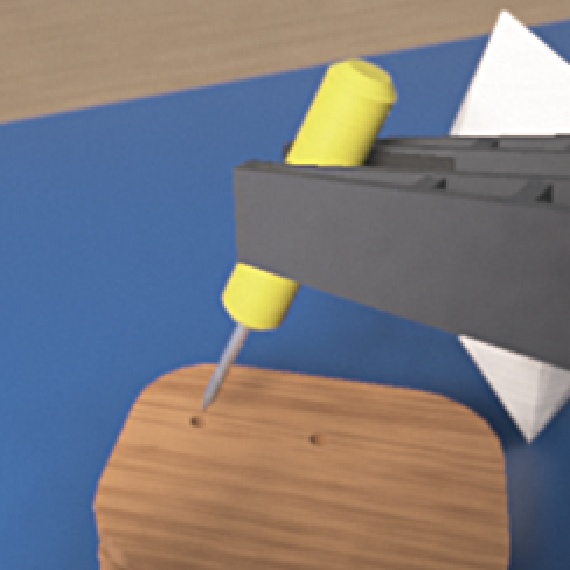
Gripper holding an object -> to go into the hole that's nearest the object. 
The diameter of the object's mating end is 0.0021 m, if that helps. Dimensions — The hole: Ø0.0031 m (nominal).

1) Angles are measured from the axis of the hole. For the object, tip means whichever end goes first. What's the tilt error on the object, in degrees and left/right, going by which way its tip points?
21.4° left

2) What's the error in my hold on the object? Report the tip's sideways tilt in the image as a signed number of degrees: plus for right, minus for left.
-21.4°

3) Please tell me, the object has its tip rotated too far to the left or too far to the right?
Too far to the left.

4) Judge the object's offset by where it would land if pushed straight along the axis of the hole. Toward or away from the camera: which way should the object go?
Away from the camera

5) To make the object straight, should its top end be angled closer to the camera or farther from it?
It should be angled farther from the camera.

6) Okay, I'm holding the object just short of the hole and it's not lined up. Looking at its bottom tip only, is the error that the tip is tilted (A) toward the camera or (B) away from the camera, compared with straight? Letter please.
B

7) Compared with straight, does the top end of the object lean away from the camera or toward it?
toward

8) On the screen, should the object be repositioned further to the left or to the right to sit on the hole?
It should be repositioned further to the left.

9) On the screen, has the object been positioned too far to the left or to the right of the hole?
It has been positioned too far to the right.
